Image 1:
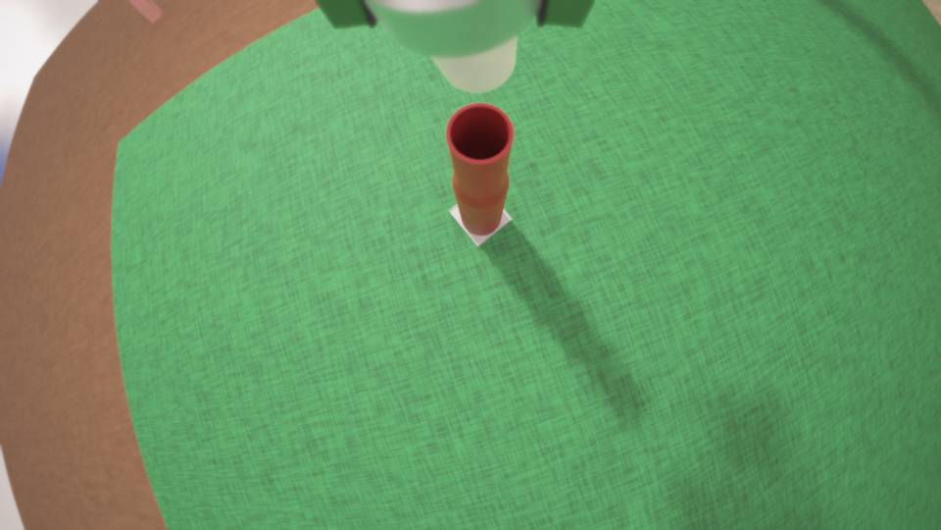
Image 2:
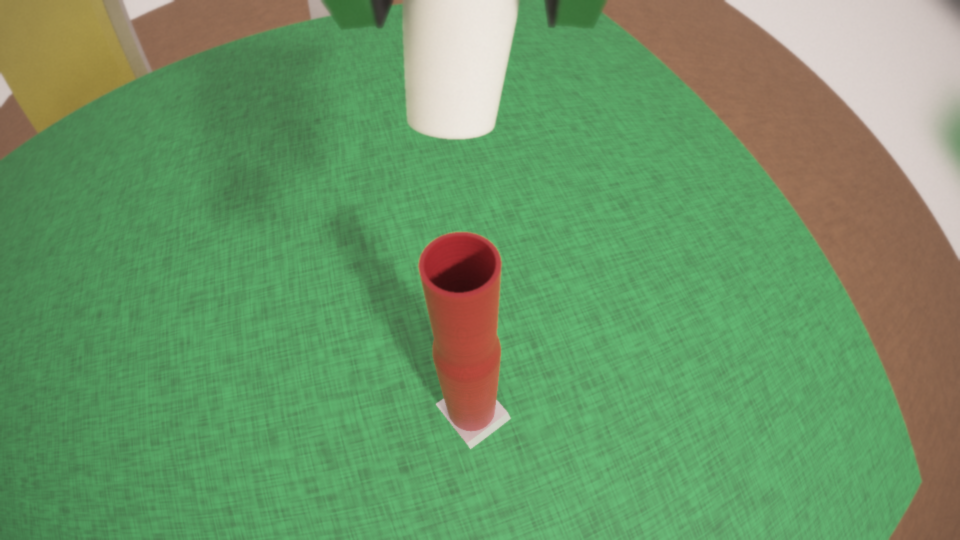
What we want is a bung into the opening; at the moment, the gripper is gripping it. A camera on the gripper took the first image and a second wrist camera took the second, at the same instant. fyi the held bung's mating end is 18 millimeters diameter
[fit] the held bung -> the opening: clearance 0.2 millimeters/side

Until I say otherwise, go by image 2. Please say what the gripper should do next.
Tilt the bung's rear end 7° left and 8° closer to the camera, pivoting on its tip. Shift the bung 0.9 mm closer to the camera. Then push it straight in.
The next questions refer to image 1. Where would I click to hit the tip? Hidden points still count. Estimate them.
(477, 59)
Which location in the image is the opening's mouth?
(479, 132)
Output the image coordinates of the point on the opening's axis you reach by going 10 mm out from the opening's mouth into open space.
(479, 118)
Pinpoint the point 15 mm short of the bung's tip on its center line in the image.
(468, 23)
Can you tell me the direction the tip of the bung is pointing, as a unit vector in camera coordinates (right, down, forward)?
[0.13, -0.06, 0.99]
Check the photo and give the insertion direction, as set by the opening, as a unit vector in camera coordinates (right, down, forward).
[0.03, 0.08, 1.00]
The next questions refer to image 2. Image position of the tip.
(451, 119)
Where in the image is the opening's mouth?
(459, 262)
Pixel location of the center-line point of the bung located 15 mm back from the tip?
(457, 39)
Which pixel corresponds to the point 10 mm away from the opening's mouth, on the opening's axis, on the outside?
(457, 235)
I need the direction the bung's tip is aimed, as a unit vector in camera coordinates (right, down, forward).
[-0.10, 0.71, 0.70]
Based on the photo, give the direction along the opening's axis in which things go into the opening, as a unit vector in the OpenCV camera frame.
[0.00, 0.60, 0.80]
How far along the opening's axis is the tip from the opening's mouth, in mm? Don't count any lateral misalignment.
40.5 mm
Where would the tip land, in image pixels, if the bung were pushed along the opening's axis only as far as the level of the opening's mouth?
(460, 259)
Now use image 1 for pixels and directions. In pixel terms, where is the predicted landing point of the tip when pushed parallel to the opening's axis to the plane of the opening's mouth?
(479, 135)
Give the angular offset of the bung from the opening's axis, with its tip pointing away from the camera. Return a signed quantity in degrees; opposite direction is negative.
8
